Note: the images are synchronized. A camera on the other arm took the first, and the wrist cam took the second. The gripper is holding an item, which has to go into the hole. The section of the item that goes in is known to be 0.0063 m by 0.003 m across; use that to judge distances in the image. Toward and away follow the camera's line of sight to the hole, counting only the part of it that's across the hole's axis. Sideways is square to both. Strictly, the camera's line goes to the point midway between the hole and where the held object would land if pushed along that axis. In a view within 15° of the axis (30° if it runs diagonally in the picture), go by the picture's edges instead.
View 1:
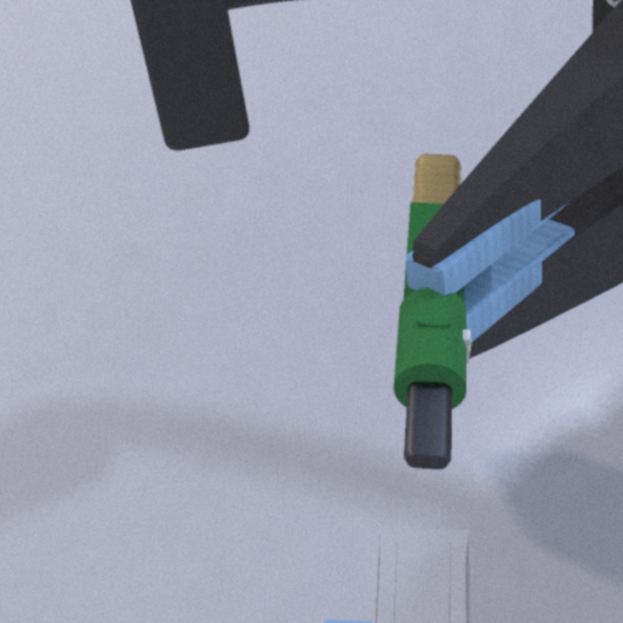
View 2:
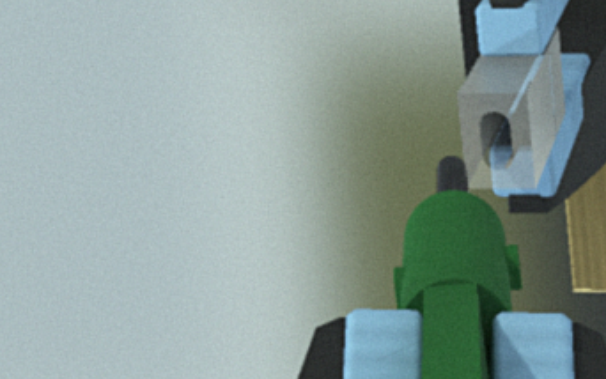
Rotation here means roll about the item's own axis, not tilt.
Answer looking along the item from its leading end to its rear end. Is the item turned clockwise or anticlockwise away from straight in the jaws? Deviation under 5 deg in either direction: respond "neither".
Clockwise
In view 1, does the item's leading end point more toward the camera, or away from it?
Toward
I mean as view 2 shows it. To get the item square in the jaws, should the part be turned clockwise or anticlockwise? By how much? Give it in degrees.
Clockwise, 8 deg
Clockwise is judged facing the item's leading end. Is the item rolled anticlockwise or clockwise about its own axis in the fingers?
Clockwise
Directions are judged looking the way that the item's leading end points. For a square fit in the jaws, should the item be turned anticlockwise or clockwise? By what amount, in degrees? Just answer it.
Clockwise, 8 deg
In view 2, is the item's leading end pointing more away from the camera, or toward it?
Away
